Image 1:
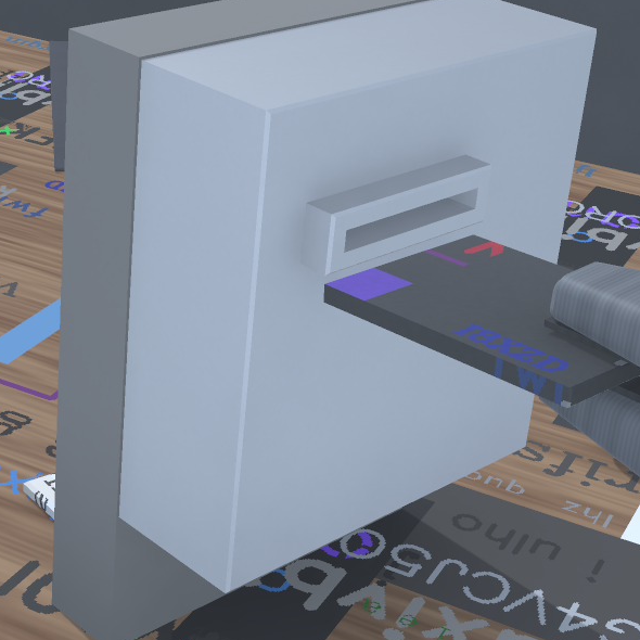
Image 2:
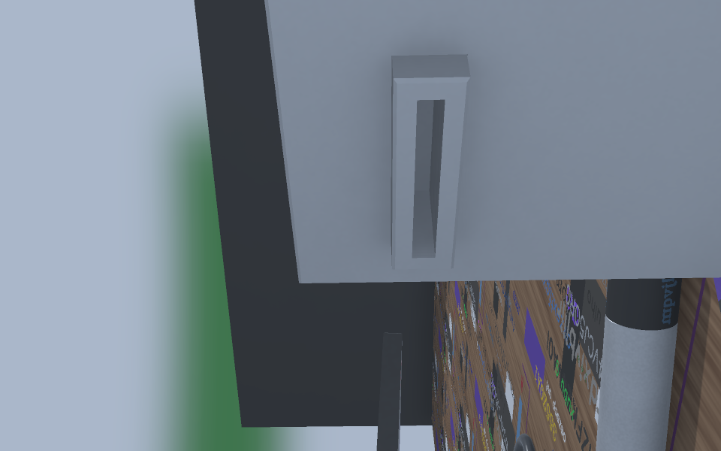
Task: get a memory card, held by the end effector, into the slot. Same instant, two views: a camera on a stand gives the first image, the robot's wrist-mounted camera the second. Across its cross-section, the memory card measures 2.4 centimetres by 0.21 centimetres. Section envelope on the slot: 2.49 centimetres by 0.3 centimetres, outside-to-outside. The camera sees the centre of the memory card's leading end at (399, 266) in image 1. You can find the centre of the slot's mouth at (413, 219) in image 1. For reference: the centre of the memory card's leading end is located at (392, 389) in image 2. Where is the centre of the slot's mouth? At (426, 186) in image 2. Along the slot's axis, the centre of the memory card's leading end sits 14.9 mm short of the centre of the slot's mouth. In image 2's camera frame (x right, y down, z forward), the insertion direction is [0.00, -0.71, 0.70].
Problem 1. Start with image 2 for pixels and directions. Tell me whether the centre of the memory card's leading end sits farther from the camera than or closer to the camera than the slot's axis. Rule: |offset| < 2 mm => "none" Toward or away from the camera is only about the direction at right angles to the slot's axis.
farther

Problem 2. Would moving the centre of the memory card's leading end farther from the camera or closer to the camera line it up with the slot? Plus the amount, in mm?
19.8 mm closer

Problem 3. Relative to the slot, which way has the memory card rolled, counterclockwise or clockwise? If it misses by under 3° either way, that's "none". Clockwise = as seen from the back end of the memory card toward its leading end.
none

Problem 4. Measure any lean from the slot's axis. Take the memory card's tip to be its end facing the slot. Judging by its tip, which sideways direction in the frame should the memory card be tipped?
Left

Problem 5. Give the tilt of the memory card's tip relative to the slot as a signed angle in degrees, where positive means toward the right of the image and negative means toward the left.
+4°
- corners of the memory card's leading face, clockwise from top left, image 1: (323, 283), (472, 234), (470, 251), (322, 301)
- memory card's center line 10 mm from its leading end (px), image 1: (470, 294)
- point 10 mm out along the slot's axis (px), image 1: (475, 246)
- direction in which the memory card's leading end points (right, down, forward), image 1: [-0.63, -0.29, 0.72]
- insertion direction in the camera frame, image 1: [-0.64, -0.35, 0.68]
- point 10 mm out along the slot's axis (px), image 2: (432, 248)
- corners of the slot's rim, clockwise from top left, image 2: (417, 100), (445, 99), (435, 257), (411, 258)
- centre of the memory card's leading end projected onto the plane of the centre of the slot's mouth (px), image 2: (389, 296)
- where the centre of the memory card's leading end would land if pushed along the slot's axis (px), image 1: (304, 222)

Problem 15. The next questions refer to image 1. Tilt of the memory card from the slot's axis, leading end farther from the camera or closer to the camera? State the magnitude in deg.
3° farther

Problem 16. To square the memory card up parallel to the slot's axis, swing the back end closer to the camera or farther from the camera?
farther
